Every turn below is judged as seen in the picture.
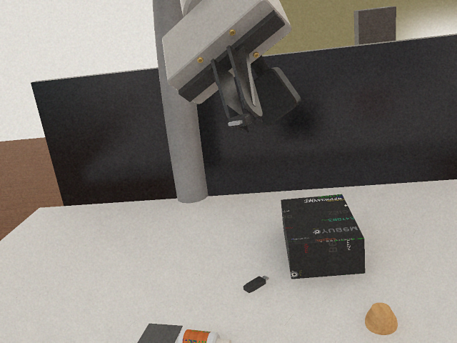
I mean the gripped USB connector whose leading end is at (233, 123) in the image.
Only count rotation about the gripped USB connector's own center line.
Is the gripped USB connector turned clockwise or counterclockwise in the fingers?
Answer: clockwise
